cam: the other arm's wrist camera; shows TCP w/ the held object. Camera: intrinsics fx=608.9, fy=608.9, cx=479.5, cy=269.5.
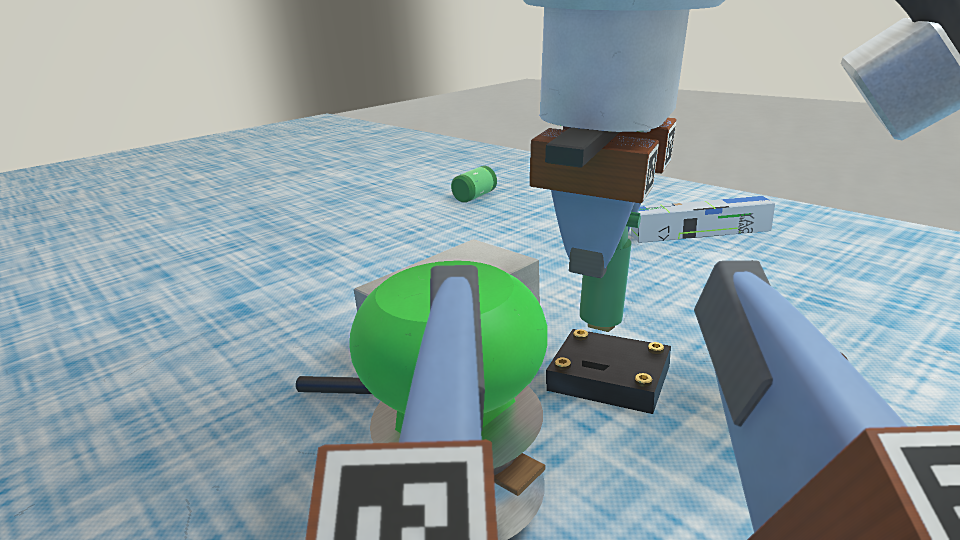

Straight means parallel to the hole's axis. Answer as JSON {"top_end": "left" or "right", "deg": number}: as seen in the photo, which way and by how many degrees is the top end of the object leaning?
{"top_end": "right", "deg": 4}

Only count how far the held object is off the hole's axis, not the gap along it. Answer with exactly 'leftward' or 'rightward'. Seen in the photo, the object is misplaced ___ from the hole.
rightward

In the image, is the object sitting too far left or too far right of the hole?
Right

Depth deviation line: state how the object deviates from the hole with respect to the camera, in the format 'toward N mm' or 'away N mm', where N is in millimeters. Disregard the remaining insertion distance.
away 4.8 mm

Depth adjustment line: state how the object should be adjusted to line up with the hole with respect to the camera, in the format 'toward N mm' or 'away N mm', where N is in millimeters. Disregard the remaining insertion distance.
toward 4.8 mm

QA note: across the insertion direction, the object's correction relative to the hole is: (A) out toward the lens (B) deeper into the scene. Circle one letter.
A
